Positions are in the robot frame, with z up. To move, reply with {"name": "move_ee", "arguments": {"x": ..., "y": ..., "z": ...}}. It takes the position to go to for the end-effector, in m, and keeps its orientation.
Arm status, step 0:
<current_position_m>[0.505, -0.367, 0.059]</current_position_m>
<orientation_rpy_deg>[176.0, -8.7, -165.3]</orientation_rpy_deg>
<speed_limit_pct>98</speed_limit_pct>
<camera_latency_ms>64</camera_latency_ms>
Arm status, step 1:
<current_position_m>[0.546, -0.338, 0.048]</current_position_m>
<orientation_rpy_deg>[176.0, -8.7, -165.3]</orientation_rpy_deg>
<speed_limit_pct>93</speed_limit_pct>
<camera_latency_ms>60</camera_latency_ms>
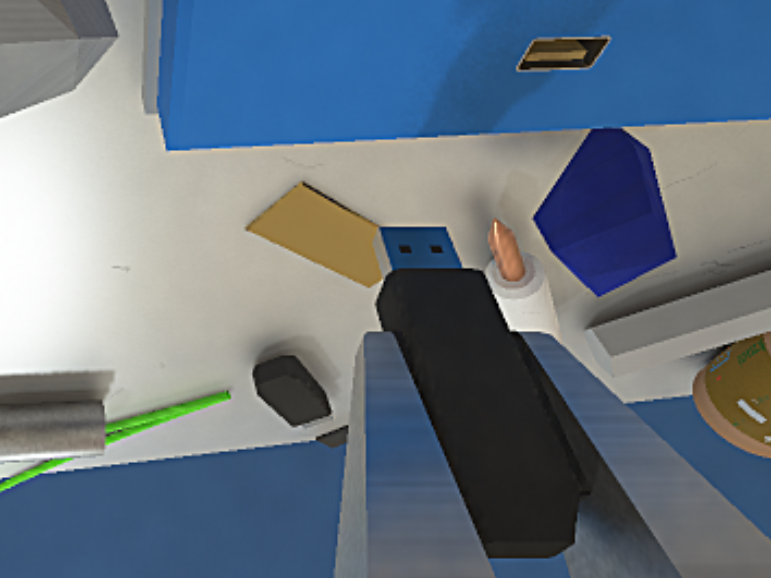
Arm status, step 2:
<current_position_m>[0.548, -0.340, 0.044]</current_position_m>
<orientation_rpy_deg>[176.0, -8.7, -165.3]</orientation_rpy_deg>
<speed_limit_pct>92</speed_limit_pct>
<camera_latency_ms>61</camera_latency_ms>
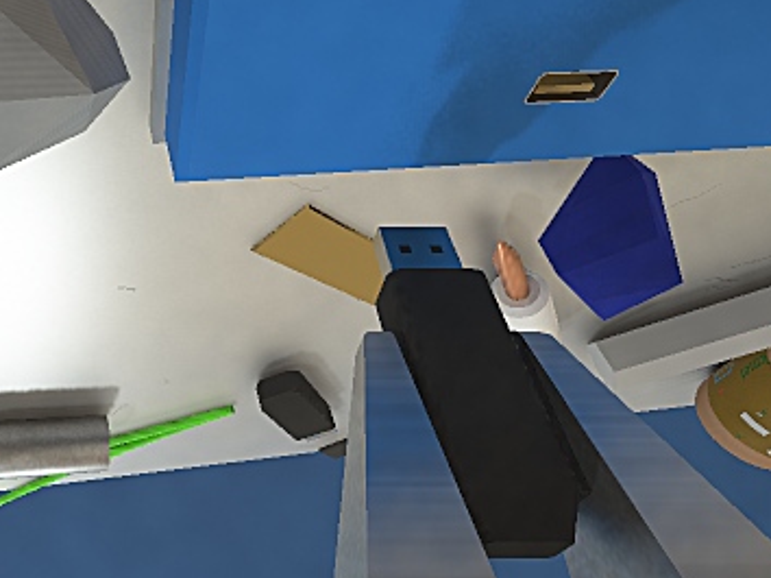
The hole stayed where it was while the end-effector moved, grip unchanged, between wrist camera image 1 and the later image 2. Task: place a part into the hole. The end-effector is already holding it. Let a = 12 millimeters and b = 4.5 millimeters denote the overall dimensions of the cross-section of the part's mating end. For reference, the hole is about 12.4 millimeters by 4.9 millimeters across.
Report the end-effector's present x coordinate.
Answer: 0.548
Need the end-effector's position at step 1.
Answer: [0.546, -0.338, 0.048]
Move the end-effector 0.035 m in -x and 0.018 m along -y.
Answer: {"name": "move_ee", "arguments": {"x": 0.513, "y": -0.358, "z": 0.044}}
